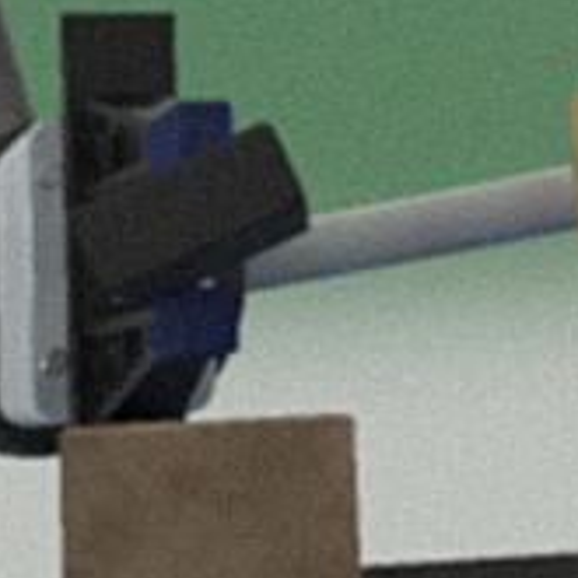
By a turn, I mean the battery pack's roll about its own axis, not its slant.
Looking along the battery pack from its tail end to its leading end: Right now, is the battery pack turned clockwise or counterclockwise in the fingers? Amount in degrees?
Clockwise, 22°
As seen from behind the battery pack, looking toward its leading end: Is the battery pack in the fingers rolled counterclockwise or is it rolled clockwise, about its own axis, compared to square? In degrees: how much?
Clockwise, 22°
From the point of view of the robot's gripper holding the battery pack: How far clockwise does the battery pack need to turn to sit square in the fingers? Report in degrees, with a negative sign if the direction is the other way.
-22
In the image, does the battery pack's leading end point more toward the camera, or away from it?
Toward
